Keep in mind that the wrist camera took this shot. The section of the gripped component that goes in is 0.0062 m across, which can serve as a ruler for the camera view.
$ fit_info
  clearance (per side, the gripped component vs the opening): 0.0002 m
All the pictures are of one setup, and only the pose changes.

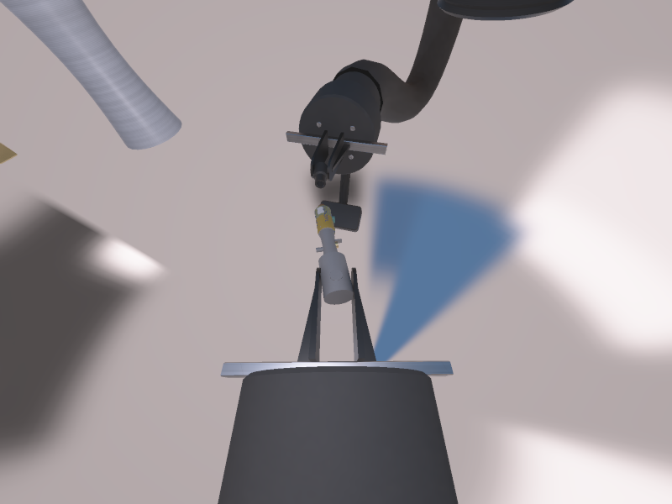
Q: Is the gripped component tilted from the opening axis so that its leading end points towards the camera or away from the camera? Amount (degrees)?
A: 8° away
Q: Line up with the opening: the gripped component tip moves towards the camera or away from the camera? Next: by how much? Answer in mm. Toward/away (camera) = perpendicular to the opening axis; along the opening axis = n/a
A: 3 mm towards
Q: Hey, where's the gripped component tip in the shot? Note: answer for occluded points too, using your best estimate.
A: [321, 206]

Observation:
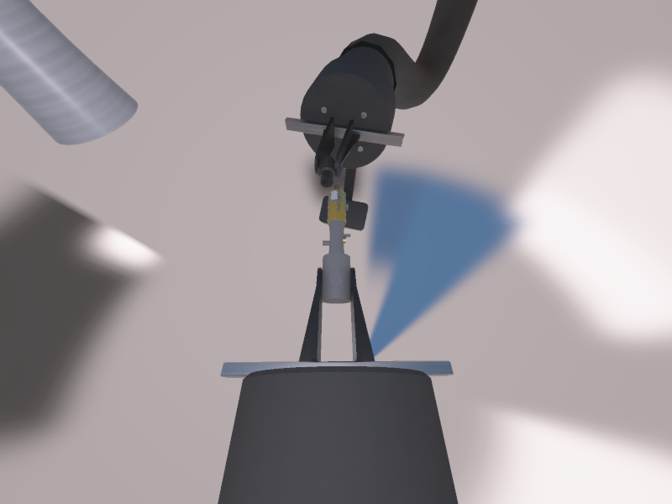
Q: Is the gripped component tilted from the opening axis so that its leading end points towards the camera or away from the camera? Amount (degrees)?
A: 8° towards
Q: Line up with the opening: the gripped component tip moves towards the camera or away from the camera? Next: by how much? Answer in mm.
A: 4 mm towards
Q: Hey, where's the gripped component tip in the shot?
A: [337, 187]

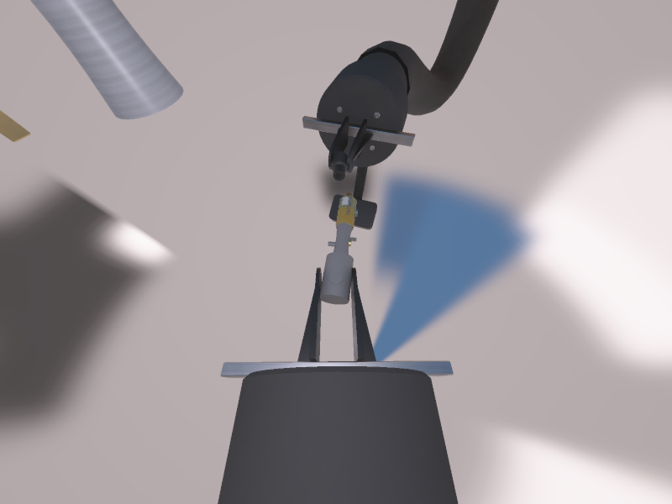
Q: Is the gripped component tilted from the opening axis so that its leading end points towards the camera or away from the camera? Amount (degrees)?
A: 2° towards
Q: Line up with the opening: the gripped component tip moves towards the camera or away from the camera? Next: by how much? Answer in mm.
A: 8 mm towards
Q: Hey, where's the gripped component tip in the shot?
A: [349, 195]

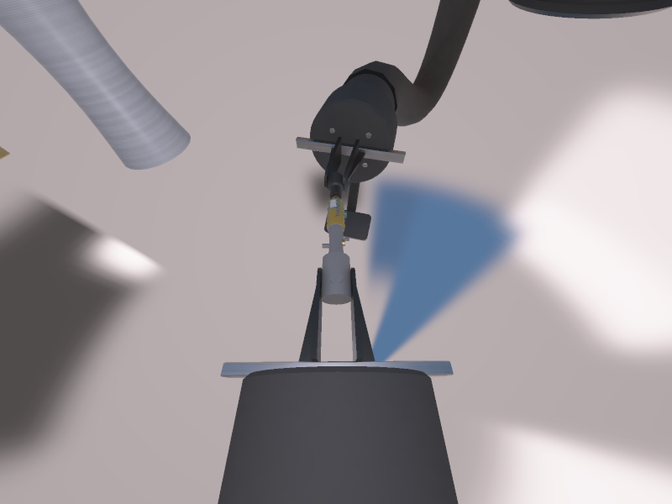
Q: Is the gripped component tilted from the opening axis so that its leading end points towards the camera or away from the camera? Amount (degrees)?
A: 0°
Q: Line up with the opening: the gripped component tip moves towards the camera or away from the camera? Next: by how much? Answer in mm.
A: 0 mm
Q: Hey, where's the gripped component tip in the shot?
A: [335, 198]

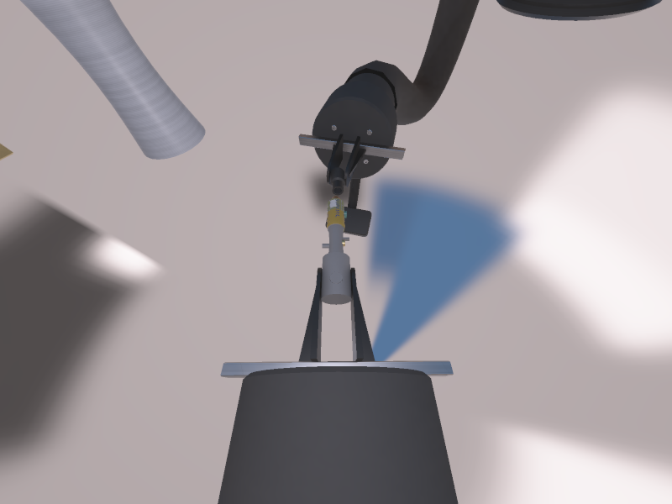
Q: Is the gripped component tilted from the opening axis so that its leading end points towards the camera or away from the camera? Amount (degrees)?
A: 0°
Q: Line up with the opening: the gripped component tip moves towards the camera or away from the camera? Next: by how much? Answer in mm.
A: 2 mm away
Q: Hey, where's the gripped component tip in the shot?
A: [335, 198]

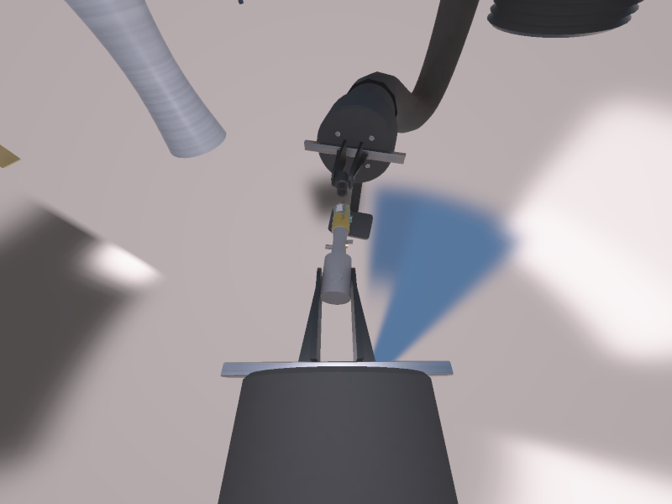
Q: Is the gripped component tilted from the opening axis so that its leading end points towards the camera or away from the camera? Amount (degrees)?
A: 3° away
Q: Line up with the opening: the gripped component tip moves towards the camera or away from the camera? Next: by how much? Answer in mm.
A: 2 mm away
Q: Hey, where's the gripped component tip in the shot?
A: [342, 204]

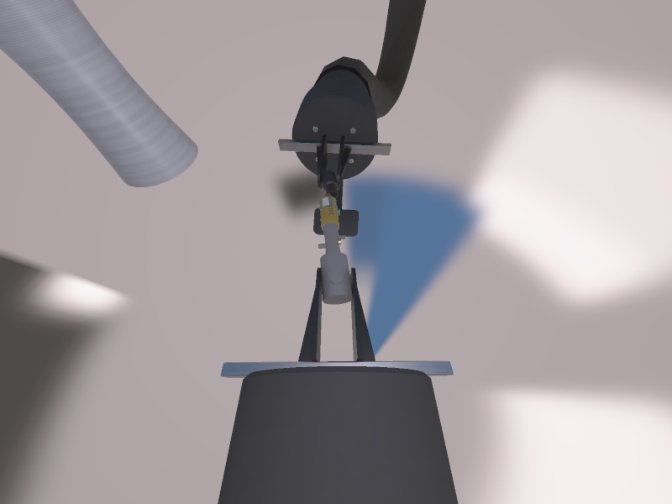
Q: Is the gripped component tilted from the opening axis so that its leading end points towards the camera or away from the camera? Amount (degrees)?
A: 2° towards
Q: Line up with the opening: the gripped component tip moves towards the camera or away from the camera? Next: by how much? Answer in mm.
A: 1 mm away
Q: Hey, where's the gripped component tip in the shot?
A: [327, 195]

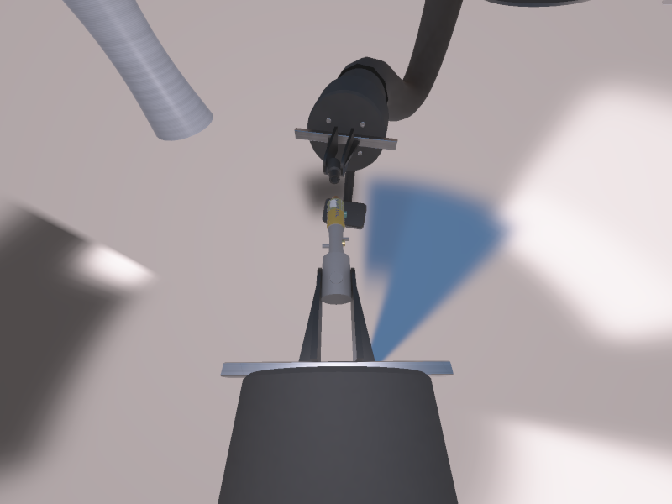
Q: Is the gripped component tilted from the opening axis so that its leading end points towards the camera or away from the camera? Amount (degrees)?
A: 0°
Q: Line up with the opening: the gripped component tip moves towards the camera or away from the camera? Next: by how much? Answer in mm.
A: 1 mm away
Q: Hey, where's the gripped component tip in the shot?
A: [335, 198]
